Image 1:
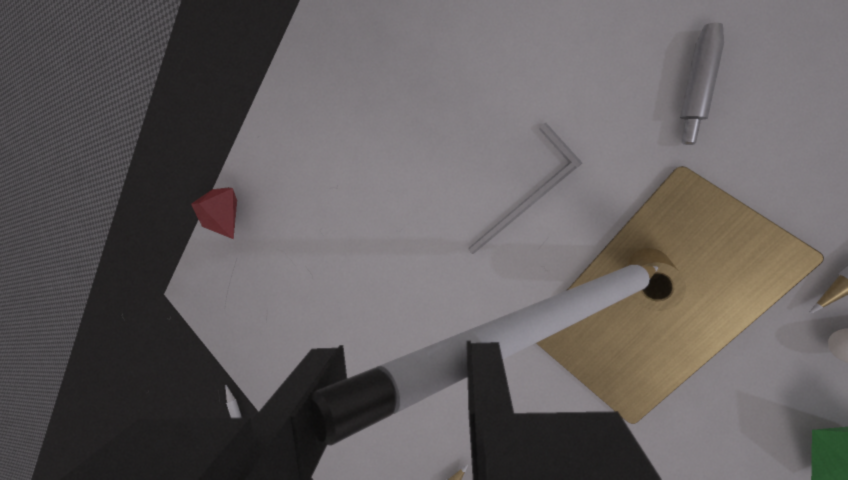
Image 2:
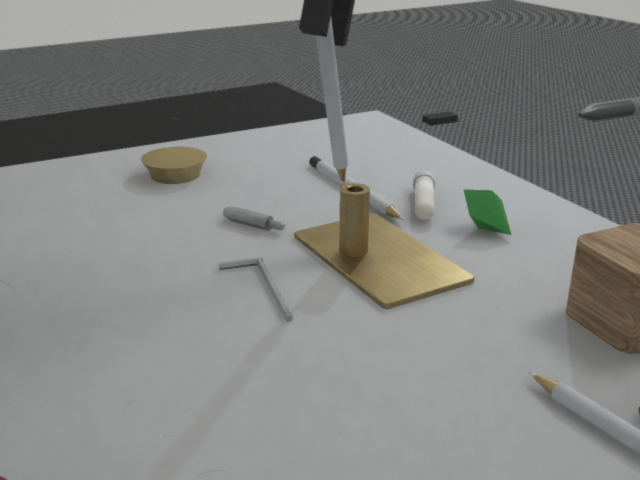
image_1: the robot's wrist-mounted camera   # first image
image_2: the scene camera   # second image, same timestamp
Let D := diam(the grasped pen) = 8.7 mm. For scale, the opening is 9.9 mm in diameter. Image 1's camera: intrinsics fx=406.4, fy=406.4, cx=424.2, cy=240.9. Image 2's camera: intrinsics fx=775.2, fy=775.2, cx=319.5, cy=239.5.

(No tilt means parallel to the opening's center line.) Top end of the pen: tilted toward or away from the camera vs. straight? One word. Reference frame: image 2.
toward

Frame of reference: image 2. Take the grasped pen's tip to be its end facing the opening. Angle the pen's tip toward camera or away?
toward

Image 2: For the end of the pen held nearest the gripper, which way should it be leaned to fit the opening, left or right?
right

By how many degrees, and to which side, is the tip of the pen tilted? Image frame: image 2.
6° to the right

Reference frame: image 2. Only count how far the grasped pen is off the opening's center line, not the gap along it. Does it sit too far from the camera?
Yes.

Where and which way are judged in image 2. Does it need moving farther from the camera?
No.
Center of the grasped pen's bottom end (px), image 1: [656, 267]
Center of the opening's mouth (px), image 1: [657, 286]
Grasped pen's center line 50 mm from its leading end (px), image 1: [585, 299]
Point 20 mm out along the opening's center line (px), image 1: [662, 299]
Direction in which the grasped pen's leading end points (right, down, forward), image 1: [0.77, -0.14, 0.63]
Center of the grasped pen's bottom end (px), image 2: [343, 184]
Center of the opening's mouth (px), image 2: [355, 188]
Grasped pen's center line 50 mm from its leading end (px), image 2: [335, 122]
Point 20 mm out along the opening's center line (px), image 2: [355, 157]
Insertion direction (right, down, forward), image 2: [0.00, 0.90, 0.43]
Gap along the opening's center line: 1.5 mm
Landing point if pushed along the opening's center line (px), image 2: [343, 187]
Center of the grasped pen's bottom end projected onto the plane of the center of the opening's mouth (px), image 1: [656, 267]

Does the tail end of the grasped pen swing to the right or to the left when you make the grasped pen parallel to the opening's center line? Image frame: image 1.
Right

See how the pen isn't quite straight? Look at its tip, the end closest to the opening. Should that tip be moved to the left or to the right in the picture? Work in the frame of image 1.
Left

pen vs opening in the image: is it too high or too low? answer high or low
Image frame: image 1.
high
